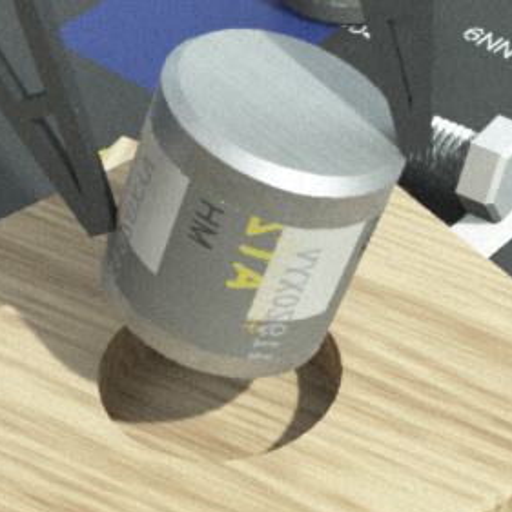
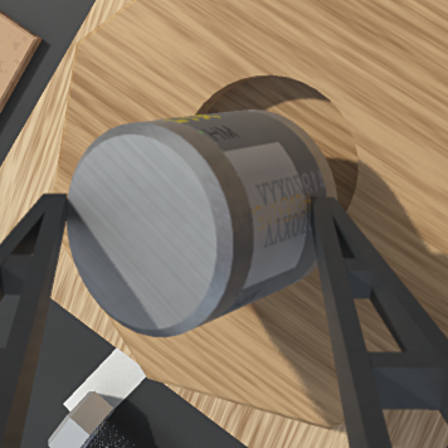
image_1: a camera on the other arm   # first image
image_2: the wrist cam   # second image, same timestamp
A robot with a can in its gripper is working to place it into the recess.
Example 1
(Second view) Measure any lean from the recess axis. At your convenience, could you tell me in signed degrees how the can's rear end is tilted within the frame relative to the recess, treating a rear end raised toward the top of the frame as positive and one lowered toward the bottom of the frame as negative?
-2°
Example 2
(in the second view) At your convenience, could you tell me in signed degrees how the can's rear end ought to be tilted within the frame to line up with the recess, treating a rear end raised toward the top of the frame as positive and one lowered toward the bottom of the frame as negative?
+2°
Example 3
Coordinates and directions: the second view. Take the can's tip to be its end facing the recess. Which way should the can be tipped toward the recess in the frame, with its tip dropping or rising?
dropping
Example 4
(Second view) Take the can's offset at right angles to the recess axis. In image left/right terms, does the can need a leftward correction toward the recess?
Yes
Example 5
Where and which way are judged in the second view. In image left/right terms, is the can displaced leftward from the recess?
No
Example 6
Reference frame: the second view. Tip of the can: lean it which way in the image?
Left
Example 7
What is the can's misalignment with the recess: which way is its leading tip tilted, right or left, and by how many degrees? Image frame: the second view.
Right, 21 degrees
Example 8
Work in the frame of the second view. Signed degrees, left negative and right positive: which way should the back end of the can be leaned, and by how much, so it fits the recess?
+21°
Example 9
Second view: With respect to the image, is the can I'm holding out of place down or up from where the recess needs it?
down
